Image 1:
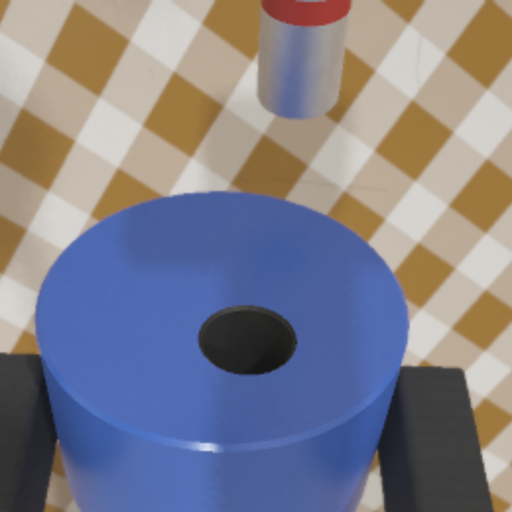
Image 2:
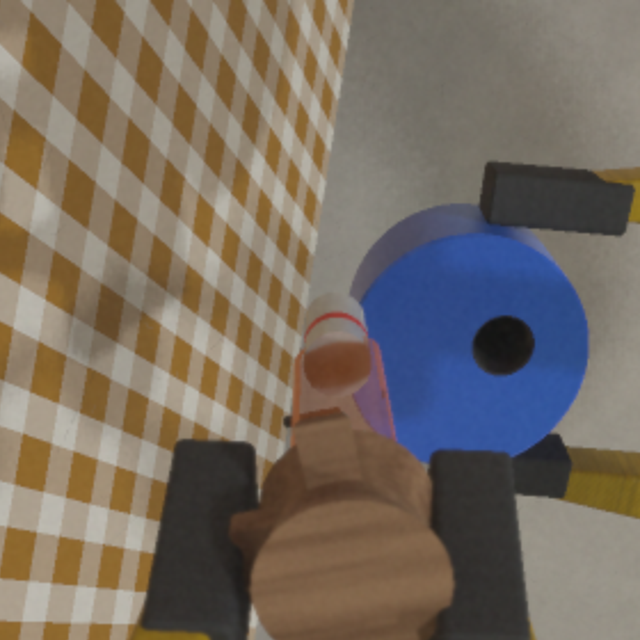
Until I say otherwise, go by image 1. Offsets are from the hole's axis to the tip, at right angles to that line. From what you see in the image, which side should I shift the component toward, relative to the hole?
The left

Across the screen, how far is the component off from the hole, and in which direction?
3.0 mm to the right

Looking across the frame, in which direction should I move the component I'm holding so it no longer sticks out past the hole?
To the left.

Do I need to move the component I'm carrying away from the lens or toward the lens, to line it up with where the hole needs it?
I need to move it toward the lens.

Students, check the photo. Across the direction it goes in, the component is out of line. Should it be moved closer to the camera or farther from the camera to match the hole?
Closer

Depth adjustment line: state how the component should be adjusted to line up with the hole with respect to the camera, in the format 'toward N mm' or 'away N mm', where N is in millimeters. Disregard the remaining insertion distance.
toward 28.9 mm
